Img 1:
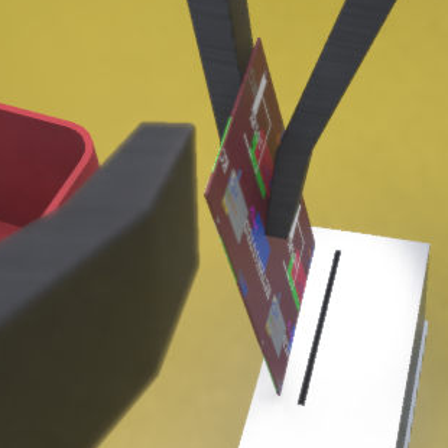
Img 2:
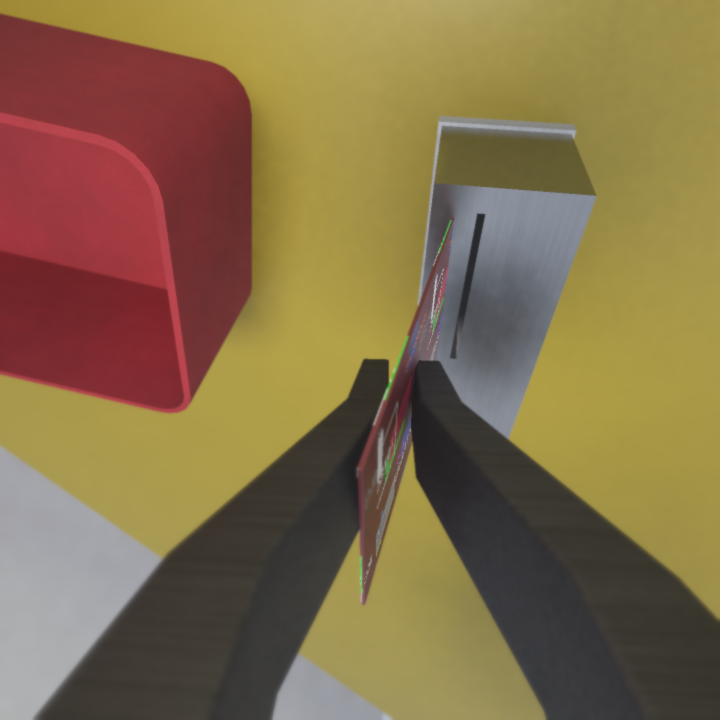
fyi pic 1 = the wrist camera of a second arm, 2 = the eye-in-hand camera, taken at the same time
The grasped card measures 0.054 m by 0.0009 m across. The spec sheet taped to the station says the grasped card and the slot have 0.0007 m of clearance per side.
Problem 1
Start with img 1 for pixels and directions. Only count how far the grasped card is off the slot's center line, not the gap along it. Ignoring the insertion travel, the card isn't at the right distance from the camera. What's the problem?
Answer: It's too far from the camera.
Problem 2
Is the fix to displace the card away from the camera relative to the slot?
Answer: No
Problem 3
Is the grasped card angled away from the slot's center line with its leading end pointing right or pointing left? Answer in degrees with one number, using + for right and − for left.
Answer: 7
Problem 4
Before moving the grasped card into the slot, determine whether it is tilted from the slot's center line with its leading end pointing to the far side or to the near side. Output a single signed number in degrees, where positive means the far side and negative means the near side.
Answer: -3
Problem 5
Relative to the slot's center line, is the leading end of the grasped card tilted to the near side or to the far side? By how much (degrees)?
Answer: 3 degrees to the near side
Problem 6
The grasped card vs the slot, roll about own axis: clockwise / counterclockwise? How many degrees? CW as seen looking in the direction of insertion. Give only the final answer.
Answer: 1 degree counterclockwise
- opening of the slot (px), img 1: [320, 323]
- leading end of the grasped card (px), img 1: [297, 316]
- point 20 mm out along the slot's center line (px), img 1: [318, 284]
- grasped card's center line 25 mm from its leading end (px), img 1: [282, 264]
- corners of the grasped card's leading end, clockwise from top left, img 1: [312, 248], [315, 248], [281, 391], [278, 391]
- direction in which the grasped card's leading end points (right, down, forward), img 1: [0.17, 0.70, 0.69]
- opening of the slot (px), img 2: [465, 295]
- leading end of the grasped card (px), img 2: [443, 296]
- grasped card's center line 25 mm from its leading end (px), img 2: [426, 347]
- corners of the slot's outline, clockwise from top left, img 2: [477, 213], [485, 214], [456, 358], [449, 358]
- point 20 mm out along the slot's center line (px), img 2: [464, 336]
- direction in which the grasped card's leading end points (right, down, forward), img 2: [0.30, -0.66, 0.69]
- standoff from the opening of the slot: 2 mm
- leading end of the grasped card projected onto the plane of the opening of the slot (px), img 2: [443, 293]
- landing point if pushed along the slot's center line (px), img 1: [298, 319]
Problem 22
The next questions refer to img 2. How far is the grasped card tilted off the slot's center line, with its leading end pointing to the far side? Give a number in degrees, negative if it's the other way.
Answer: 1
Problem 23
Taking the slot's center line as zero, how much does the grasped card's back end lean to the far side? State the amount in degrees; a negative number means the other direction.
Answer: -1
